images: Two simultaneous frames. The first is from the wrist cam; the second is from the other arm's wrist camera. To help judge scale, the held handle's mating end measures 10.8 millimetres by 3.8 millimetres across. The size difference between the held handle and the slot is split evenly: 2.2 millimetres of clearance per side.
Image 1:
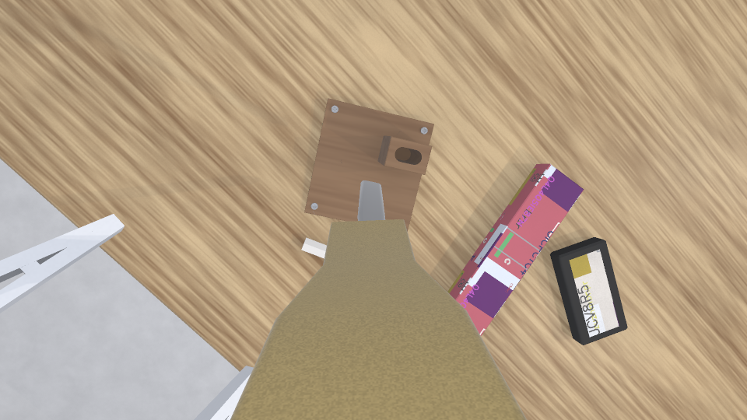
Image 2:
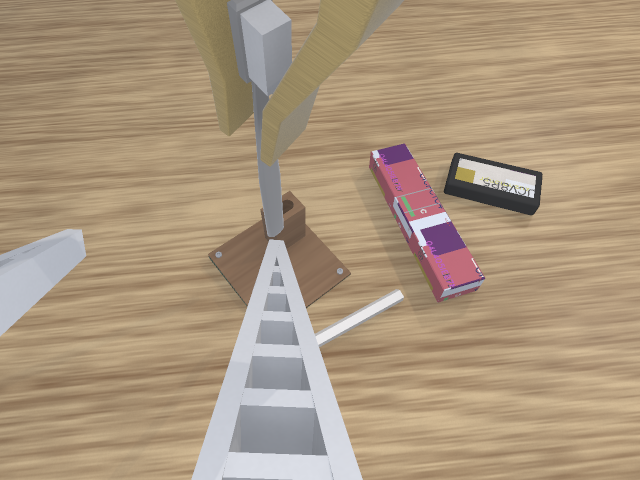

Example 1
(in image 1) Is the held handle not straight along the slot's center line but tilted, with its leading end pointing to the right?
yes

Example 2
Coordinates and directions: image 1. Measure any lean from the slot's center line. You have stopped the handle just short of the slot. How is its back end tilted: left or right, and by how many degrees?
Left, 5°

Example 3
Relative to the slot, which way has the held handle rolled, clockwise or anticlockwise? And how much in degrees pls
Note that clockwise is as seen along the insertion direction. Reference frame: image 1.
anticlockwise, 1 deg

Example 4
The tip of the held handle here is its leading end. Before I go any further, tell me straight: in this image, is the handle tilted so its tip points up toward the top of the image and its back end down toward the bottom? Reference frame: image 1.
Yes

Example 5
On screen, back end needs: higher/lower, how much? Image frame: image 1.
Higher, 5°

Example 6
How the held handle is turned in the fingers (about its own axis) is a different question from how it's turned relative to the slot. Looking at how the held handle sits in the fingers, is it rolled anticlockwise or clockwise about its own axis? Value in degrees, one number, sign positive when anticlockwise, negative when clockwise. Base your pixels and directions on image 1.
-14

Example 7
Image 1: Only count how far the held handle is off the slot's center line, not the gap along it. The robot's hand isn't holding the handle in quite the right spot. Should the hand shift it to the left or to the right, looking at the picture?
It should shift it to the right.

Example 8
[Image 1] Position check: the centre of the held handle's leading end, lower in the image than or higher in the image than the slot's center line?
lower

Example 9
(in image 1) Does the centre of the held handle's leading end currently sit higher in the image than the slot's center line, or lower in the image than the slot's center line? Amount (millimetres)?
lower, 13.6 mm

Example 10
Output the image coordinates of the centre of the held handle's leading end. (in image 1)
(371, 183)

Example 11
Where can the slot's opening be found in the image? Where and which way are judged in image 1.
(408, 156)

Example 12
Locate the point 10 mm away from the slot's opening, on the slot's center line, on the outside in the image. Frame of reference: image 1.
(411, 157)

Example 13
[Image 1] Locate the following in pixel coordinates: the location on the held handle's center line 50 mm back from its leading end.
(371, 210)

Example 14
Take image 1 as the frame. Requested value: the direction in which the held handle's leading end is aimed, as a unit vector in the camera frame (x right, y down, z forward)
[-0.01, -0.28, 0.96]

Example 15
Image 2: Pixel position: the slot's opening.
(282, 207)

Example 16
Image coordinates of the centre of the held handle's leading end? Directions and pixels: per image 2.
(275, 233)

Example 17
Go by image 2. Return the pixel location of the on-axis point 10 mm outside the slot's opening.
(282, 198)

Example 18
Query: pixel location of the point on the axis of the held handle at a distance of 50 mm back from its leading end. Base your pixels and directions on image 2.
(271, 190)

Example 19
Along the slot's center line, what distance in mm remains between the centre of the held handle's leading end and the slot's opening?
11.4 mm

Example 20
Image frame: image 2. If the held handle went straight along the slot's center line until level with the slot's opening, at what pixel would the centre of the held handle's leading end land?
(277, 242)

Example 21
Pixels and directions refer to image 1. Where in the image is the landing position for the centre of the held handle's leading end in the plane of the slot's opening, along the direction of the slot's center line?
(369, 181)
